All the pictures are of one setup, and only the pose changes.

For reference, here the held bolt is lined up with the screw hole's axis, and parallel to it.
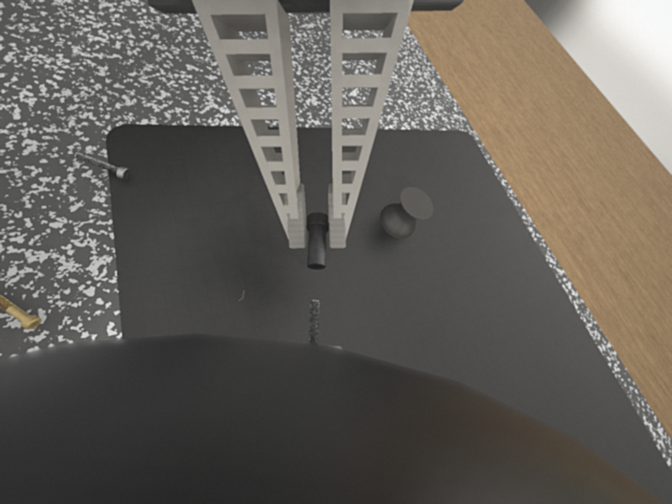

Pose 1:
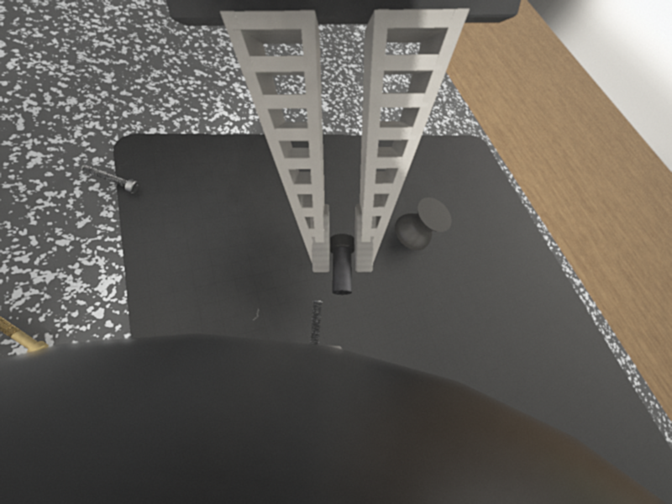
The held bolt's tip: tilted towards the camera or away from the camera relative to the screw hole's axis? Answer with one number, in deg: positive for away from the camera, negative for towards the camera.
-8

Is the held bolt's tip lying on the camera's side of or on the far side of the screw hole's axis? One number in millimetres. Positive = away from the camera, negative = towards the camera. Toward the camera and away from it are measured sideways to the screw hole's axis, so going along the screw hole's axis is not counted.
-0.2
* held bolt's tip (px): (317, 301)

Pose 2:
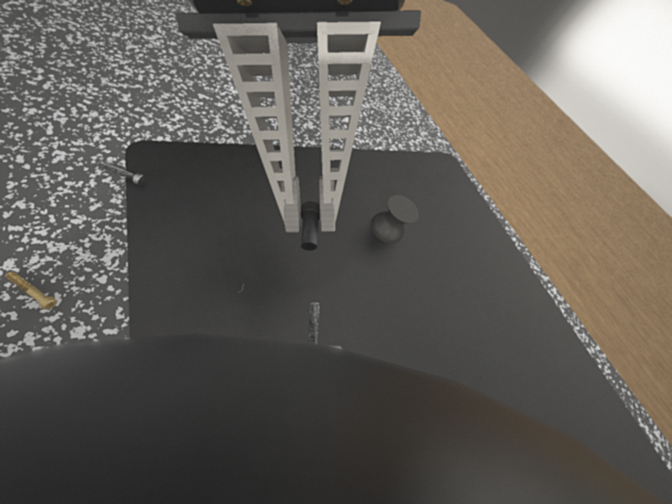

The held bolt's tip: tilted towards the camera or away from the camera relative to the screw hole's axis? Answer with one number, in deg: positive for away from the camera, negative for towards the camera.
9

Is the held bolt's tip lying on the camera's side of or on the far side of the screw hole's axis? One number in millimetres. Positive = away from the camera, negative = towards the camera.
-1.5
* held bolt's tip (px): (314, 304)

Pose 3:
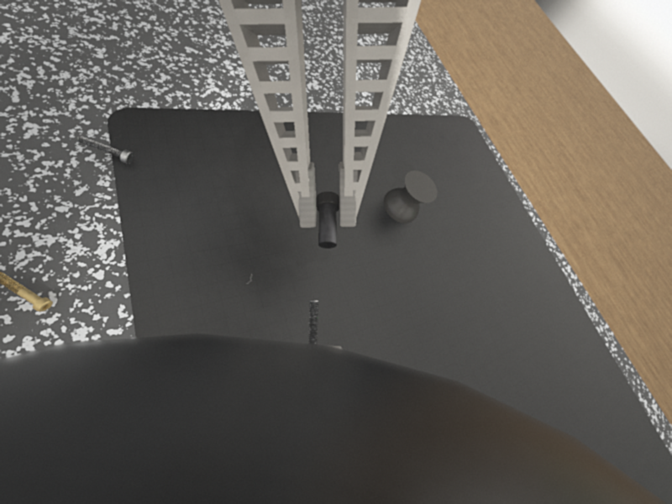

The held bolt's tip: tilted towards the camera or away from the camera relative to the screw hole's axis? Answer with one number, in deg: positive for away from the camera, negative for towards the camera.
-4
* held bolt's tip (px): (314, 300)

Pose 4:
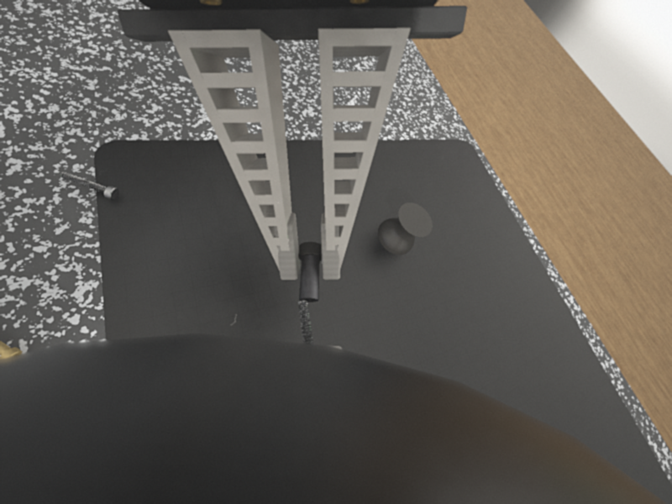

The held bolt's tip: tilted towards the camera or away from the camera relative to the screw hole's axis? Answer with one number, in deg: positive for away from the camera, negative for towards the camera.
2

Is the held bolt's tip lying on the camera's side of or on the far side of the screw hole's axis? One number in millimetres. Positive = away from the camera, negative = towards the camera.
0.3
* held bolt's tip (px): (302, 302)

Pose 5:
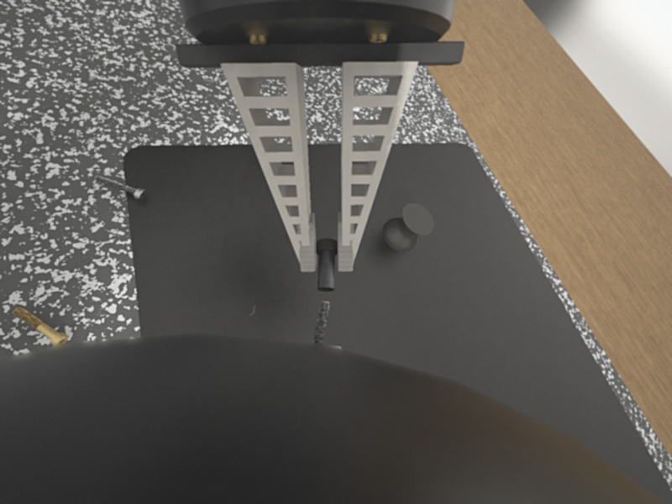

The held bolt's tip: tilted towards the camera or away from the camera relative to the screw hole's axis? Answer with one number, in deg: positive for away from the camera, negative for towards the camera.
5

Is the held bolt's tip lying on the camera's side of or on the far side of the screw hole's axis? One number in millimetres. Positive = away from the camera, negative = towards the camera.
-10.9
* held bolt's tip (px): (325, 302)

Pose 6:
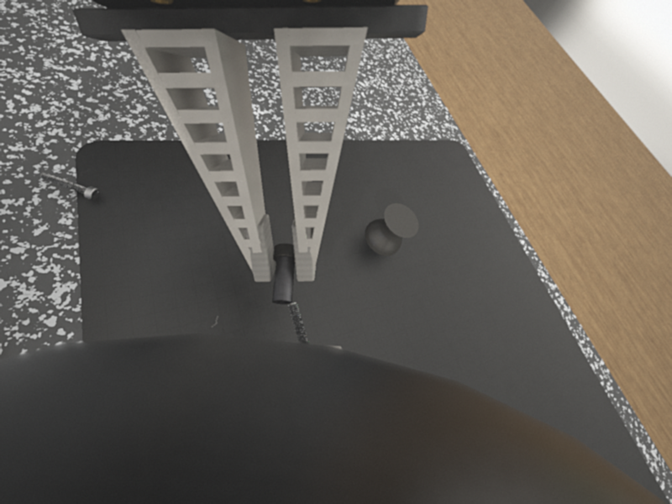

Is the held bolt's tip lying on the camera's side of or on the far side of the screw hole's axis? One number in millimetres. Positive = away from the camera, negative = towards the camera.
-0.9
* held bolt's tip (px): (292, 304)

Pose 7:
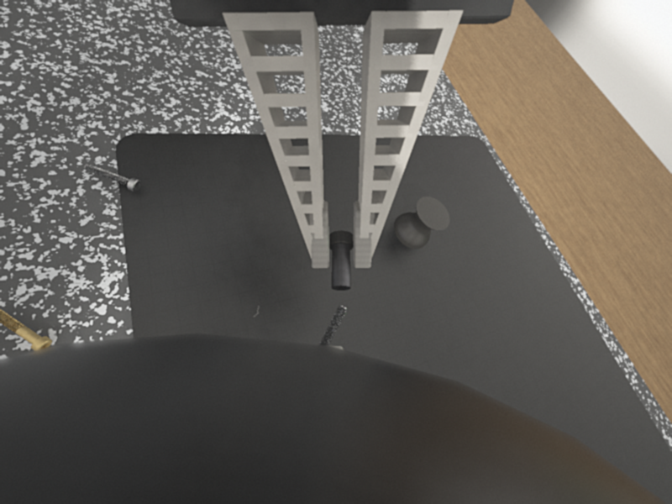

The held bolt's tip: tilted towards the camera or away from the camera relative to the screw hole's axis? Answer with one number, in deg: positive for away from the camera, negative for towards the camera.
1

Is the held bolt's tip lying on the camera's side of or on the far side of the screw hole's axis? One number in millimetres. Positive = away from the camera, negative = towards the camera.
1.6
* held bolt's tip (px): (343, 307)
